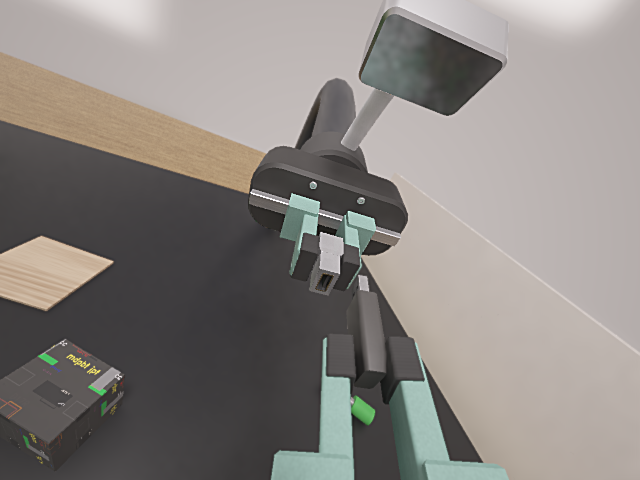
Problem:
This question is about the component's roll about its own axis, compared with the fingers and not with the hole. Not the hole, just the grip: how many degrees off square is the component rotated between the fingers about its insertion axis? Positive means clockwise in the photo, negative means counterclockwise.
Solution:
13°
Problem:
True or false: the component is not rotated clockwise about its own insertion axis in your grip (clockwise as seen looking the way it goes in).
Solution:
False
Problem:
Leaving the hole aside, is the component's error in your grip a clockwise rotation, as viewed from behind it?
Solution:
Yes
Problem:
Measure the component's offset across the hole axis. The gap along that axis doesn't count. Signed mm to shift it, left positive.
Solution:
17.8 mm
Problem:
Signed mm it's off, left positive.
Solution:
-17.8 mm
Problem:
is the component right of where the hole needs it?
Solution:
yes
